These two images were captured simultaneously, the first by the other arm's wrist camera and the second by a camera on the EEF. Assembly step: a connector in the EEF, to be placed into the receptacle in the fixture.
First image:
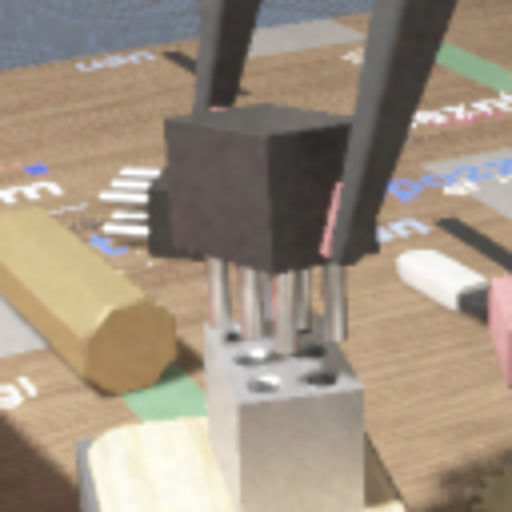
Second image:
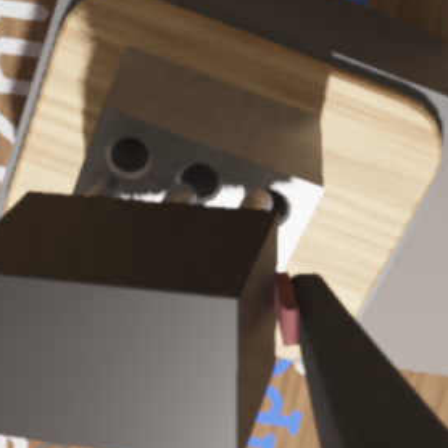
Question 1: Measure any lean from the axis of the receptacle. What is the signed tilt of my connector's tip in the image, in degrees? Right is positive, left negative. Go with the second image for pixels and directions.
10°
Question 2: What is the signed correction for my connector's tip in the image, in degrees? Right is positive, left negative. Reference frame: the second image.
-10°
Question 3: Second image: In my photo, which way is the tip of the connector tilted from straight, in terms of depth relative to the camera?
Away from the camera
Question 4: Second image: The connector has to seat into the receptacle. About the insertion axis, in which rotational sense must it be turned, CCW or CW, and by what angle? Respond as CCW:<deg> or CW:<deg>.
CW:22
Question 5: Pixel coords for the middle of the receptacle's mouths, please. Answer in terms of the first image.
(280, 355)
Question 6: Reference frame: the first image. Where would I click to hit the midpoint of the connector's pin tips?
(277, 332)
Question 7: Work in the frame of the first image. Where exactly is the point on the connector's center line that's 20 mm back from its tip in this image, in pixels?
(272, 237)
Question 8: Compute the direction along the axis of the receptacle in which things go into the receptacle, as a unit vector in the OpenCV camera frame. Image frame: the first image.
[0.04, 0.90, 0.44]
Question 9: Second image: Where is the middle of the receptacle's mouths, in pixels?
(186, 213)
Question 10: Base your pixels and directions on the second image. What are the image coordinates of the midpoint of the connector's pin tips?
(182, 230)
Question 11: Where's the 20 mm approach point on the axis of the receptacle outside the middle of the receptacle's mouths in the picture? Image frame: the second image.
(174, 276)
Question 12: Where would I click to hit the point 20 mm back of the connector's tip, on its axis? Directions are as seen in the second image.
(148, 286)
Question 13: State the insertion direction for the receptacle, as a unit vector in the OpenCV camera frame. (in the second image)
[0.12, -0.54, 0.83]
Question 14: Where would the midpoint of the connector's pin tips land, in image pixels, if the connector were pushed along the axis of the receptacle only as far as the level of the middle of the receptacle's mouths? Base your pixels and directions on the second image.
(185, 215)
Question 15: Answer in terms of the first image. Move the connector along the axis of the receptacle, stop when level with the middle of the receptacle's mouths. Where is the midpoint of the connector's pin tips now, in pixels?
(278, 355)
